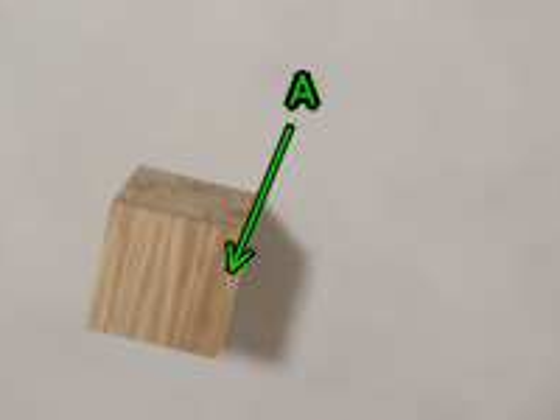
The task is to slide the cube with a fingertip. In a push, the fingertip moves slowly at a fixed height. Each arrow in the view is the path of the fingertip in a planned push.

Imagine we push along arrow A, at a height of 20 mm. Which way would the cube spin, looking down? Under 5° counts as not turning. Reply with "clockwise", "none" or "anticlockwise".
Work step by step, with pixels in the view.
The push goes from (290, 127) to (231, 269).
In the view, it goes mostly down.
The center of mass is at (176, 257).
The push's line passes right of the center of mass.
Pushing down, right of the center of mass, turns it clockwise.
Answer: clockwise
